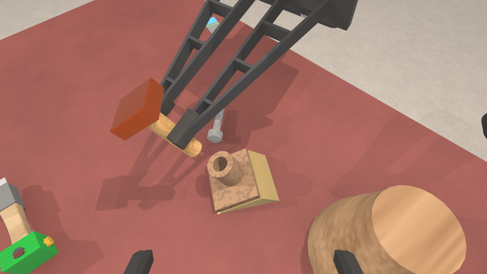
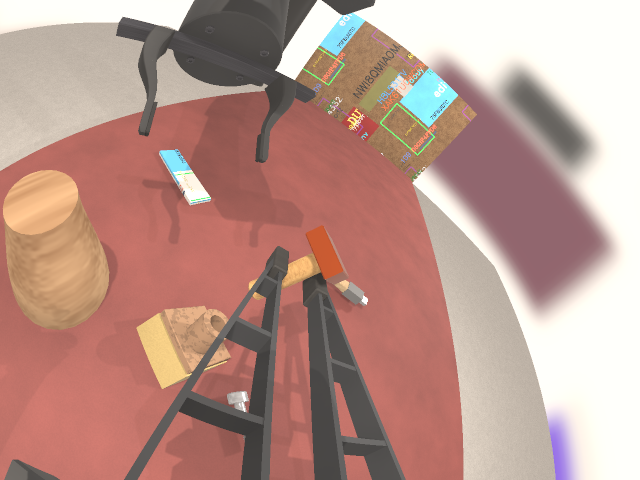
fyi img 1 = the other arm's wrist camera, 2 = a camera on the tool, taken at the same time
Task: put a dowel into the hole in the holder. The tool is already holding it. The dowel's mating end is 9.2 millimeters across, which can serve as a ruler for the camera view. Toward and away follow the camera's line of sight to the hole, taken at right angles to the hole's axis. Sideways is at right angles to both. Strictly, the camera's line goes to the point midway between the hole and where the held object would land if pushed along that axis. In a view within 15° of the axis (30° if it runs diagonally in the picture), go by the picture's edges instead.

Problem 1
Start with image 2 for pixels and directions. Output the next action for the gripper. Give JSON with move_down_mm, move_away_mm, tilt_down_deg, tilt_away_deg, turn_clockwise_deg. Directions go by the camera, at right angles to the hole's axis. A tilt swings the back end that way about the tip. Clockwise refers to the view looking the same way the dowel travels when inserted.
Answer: {"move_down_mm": 1.5, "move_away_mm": -2.3, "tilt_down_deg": -14, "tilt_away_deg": -7, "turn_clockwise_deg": 0}
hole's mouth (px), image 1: [219, 163]
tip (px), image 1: [196, 150]
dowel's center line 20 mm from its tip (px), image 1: [169, 130]
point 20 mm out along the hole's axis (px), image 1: [204, 151]
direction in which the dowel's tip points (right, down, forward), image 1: [0.55, 0.51, 0.66]
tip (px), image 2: [252, 291]
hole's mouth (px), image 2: [218, 323]
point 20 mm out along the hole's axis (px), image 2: [243, 303]
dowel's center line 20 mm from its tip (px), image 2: [290, 274]
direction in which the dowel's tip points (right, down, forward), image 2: [-0.90, 0.42, 0.10]
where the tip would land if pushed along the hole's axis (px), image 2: [218, 319]
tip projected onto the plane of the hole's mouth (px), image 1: [218, 167]
